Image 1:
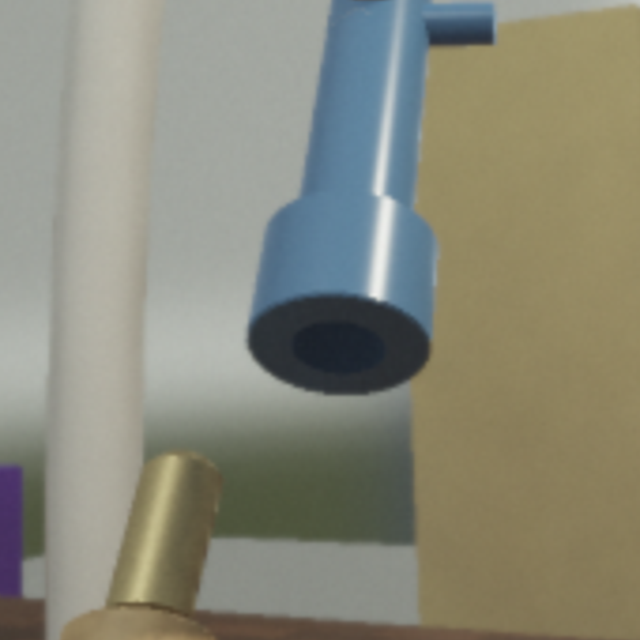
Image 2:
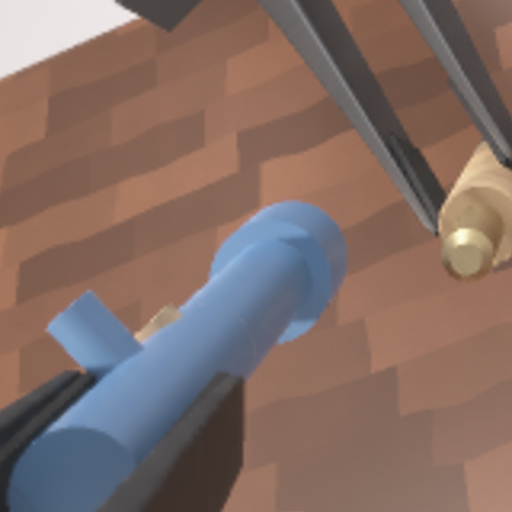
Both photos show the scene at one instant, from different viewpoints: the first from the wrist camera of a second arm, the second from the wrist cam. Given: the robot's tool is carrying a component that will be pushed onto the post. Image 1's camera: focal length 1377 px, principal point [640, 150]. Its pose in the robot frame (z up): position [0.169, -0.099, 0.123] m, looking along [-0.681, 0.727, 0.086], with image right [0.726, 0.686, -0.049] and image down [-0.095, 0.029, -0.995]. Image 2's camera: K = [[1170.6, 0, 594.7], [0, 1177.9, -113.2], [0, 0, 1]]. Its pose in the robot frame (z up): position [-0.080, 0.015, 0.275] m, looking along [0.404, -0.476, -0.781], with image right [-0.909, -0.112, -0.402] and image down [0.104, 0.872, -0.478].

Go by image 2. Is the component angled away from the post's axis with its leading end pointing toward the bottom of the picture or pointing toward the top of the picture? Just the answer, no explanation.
down
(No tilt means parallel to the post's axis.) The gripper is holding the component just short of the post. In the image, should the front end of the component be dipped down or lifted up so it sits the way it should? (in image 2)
up
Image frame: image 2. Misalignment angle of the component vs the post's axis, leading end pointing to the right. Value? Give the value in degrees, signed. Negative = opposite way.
-2
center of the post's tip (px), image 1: [186, 461]
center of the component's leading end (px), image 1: [338, 348]
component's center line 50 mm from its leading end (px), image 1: [380, 16]
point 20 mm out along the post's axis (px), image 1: [222, 315]
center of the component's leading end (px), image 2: [291, 258]
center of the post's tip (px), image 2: [466, 259]
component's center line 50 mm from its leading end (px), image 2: [188, 371]
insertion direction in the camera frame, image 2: [0.02, 0.02, 1.00]
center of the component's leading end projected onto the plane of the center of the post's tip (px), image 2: [294, 255]
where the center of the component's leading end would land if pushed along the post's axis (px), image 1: [336, 362]
